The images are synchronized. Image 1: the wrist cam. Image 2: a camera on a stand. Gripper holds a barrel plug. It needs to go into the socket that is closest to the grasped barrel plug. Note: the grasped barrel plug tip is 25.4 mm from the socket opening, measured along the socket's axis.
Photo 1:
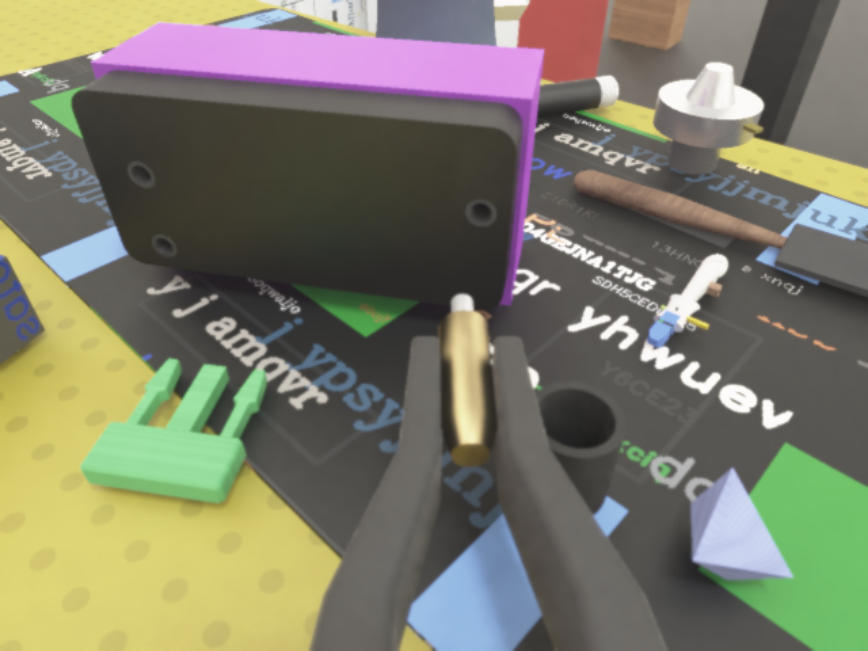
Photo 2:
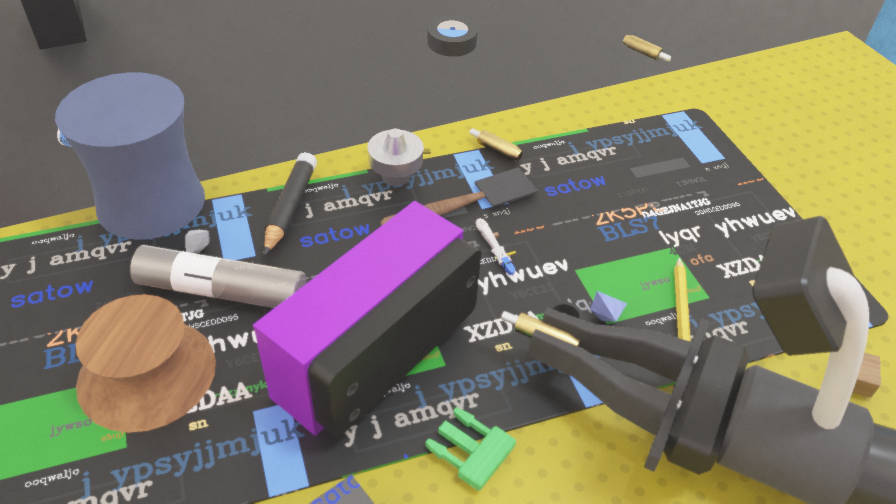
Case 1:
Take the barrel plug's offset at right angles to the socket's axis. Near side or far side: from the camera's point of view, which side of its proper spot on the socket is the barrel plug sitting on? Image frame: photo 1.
Far side

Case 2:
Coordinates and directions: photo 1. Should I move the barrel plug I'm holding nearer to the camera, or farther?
I should move it nearer.

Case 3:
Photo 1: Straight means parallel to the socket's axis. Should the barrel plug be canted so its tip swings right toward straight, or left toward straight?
Right

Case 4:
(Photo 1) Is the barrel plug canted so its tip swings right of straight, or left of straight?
Left

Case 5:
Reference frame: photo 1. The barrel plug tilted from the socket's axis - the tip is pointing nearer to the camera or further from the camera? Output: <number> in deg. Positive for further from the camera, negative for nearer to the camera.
2

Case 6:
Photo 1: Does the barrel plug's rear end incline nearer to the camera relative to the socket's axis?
yes

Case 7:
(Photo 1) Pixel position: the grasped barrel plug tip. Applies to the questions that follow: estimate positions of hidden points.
(461, 300)

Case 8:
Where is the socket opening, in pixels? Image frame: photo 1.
(481, 213)

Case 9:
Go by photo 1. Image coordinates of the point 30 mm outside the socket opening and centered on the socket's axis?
(462, 277)

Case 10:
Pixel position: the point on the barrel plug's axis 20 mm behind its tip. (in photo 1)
(464, 354)

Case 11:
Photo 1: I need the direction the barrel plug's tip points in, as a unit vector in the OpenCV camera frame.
[0.00, -0.65, 0.76]

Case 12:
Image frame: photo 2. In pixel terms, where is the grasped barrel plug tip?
(502, 314)

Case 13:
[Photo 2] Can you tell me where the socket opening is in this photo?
(471, 281)

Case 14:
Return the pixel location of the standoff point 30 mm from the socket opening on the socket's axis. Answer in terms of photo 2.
(510, 306)

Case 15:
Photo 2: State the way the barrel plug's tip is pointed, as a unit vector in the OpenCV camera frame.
[-0.88, -0.36, 0.30]

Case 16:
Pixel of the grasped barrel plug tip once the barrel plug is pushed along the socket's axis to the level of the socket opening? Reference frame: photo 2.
(469, 293)

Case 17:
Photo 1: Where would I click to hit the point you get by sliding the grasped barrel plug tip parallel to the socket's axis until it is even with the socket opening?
(477, 245)
